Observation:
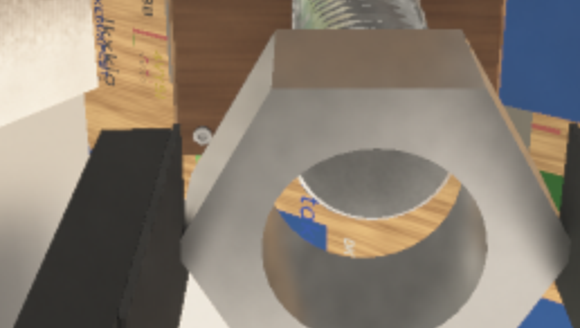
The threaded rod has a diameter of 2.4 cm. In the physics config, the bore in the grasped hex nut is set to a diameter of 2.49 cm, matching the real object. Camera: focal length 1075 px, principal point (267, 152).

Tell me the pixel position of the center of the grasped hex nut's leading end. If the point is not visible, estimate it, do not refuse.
(364, 172)
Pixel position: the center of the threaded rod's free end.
(374, 146)
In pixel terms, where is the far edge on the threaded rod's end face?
(383, 217)
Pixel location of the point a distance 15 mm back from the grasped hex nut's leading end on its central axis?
(371, 228)
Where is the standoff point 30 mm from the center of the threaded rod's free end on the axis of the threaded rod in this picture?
(390, 257)
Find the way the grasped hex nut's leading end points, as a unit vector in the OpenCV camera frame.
[0.03, -0.41, 0.91]
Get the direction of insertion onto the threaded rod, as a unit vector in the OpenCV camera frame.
[0.03, -0.41, 0.91]
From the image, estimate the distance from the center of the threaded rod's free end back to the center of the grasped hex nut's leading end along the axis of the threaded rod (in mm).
8.1 mm
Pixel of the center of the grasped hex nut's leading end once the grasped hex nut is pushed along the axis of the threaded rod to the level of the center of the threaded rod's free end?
(361, 146)
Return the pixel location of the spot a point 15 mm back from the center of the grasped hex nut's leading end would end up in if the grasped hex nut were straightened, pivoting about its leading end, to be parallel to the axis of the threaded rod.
(371, 228)
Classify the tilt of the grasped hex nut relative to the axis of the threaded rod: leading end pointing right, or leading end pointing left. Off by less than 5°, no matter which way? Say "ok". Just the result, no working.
ok
